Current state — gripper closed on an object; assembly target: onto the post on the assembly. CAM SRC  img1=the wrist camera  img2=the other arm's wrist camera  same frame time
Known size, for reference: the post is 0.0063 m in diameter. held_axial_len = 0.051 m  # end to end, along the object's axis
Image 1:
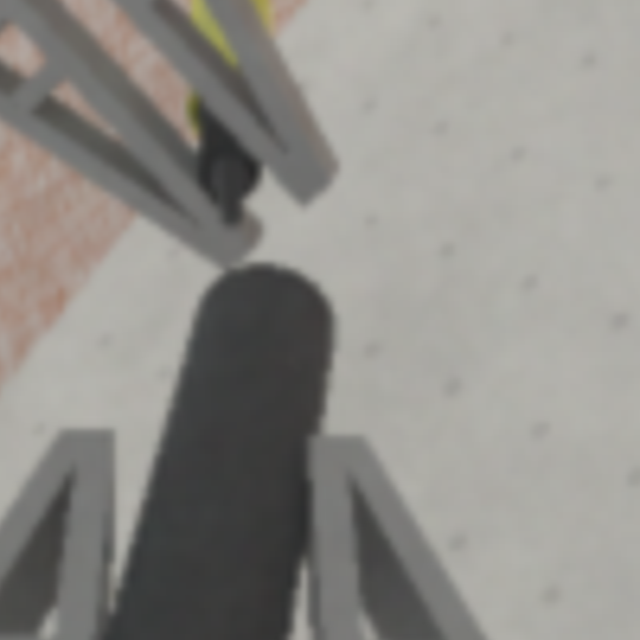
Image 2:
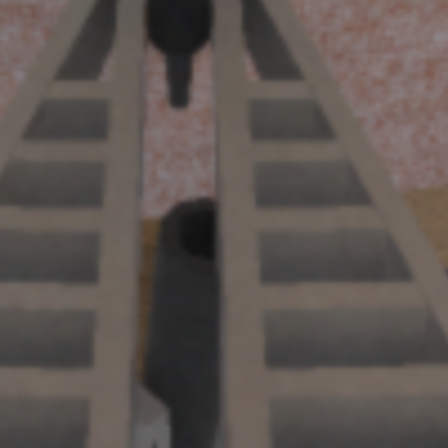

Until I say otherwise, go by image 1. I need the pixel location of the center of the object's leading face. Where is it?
(265, 325)

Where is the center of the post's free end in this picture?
(231, 217)

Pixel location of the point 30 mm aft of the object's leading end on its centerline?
(217, 550)

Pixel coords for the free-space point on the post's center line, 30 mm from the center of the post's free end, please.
(230, 391)

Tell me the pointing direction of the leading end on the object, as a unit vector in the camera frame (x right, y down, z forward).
[0.13, -0.51, 0.85]

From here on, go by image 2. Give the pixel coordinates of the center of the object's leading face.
(207, 233)

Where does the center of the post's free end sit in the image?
(179, 102)

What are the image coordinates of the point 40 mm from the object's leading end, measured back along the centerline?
(177, 423)

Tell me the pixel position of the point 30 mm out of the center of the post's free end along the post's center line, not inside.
(179, 273)

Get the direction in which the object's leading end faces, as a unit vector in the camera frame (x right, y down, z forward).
[0.08, -0.76, -0.64]

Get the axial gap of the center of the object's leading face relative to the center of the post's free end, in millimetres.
23.0 mm

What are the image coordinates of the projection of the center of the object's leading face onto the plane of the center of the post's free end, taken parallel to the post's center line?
(211, 97)

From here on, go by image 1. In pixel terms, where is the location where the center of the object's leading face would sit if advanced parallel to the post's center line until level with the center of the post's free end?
(261, 199)

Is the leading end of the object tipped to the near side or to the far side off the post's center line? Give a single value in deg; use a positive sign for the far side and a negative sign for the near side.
0

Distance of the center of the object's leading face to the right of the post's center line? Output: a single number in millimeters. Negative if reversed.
2.6

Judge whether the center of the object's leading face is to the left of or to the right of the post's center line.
right

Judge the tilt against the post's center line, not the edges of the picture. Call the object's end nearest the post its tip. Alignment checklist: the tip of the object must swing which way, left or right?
left

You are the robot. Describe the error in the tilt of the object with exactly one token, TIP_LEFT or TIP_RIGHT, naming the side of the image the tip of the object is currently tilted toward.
TIP_RIGHT

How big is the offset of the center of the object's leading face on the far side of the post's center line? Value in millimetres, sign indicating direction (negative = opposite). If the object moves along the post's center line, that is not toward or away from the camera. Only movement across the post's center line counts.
-1.6

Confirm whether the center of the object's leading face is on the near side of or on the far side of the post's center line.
near side

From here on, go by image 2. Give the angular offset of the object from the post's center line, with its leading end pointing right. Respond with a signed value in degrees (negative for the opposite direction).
5
